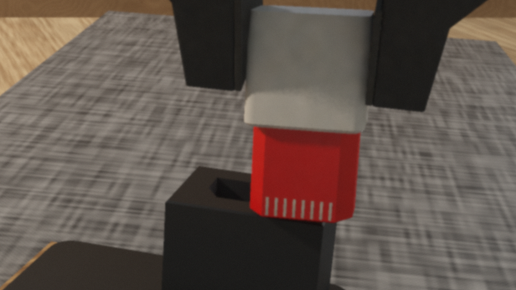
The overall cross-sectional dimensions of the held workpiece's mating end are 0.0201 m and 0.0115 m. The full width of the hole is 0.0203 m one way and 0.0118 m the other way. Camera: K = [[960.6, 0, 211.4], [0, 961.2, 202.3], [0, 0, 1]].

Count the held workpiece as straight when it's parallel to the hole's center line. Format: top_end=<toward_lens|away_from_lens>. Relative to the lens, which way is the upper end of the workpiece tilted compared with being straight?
top_end=away_from_lens

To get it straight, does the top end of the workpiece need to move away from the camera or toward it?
Toward

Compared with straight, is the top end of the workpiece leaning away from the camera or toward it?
Away

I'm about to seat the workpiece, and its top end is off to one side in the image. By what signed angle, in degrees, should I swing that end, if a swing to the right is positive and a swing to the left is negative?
2°

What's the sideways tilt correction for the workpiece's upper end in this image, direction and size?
Right, 2°

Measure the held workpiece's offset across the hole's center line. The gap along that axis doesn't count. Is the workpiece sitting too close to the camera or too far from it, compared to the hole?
Too close

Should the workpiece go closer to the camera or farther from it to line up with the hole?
Farther

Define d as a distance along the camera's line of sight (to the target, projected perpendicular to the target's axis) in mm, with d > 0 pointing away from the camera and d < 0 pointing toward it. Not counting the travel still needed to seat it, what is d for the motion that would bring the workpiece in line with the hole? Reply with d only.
14

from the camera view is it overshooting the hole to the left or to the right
to the right

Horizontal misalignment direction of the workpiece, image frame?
right

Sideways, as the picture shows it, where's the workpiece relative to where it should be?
Too far right
